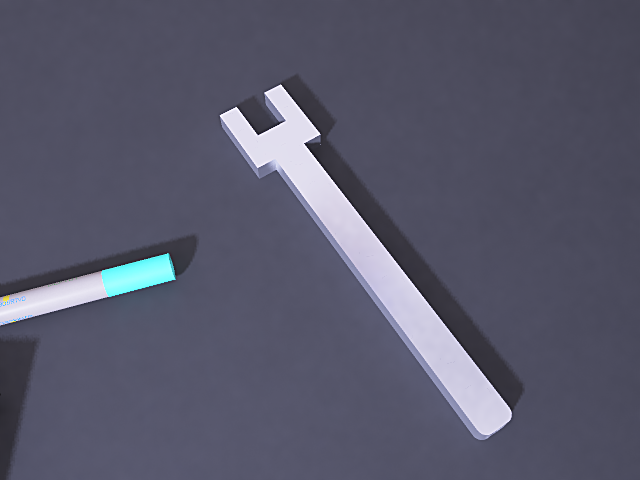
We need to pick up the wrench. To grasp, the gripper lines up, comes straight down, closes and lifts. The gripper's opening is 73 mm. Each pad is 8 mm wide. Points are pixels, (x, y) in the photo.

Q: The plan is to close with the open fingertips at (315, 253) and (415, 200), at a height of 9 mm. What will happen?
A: It's held firmly, and lifts cleanly.
